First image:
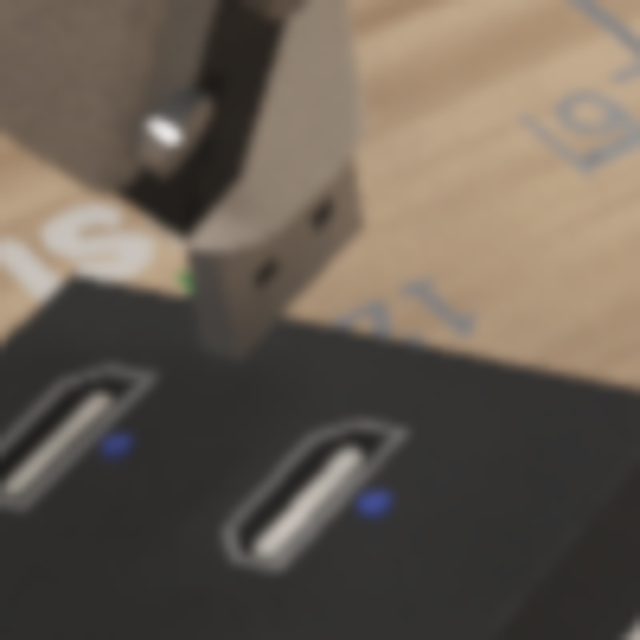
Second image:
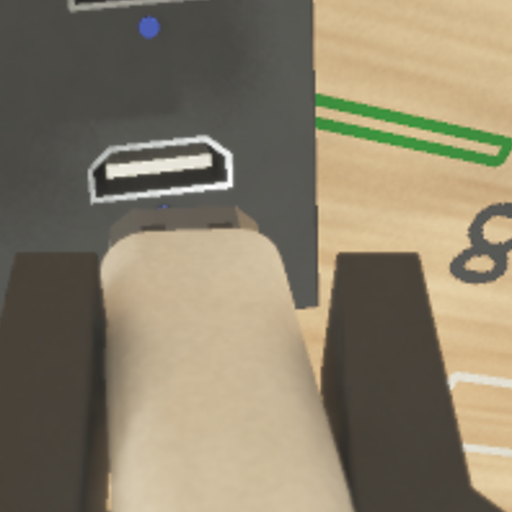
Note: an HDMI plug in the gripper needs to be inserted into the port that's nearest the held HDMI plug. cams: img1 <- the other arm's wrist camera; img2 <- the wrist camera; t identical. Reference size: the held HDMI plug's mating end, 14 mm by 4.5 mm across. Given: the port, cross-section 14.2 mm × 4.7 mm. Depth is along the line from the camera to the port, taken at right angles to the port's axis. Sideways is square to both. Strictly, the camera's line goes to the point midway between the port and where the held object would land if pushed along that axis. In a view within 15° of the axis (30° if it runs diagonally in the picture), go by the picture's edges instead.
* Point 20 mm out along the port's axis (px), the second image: [189, 236]
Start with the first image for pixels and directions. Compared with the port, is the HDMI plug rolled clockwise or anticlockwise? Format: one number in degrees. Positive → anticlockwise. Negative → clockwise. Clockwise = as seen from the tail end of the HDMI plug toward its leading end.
-3
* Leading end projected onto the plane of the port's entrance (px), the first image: [317, 493]
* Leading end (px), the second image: [183, 227]
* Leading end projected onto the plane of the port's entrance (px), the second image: [161, 175]
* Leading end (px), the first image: [273, 286]
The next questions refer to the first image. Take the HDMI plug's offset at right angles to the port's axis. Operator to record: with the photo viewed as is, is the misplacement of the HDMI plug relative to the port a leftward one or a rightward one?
Rightward
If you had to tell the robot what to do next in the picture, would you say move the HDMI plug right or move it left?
I'd say move it left.
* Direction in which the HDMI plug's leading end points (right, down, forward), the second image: [-0.10, -0.58, 0.81]
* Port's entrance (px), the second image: [160, 168]
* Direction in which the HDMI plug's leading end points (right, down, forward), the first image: [0.12, 0.84, 0.53]
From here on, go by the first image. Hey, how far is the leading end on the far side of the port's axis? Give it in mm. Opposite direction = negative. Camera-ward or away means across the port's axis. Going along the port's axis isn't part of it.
-0.5
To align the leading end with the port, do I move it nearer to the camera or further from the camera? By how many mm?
Further, 0.5 mm
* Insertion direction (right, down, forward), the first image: [0.18, 0.90, 0.41]
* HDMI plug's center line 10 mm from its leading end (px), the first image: [252, 160]
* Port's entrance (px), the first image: [306, 491]
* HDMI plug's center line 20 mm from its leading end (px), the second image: [202, 342]
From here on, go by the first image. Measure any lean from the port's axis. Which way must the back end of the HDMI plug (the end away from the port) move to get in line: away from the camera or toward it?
Away from the camera
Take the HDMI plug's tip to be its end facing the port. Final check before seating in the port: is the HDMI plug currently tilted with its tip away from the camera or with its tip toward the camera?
It is tilted with its tip 8° away from the camera.
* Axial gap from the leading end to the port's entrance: 15.6 mm
